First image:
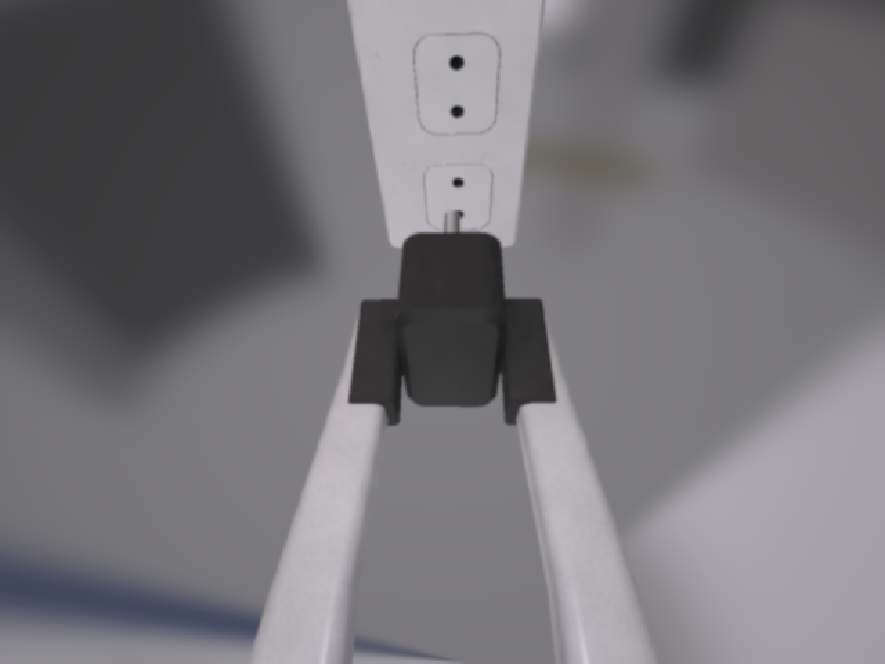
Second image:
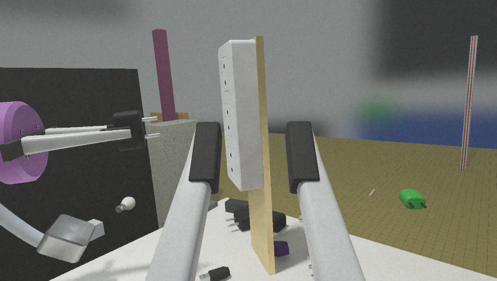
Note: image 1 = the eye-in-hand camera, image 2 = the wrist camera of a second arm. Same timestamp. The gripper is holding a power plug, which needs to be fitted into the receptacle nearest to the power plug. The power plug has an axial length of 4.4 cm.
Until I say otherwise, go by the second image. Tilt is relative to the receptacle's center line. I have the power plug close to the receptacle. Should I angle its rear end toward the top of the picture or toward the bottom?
Top
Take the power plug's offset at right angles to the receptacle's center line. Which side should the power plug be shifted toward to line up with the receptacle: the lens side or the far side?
the far side
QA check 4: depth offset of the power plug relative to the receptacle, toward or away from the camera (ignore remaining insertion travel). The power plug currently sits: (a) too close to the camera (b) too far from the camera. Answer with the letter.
a
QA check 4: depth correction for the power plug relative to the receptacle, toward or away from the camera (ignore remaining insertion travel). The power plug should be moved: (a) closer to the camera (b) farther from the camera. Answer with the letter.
b
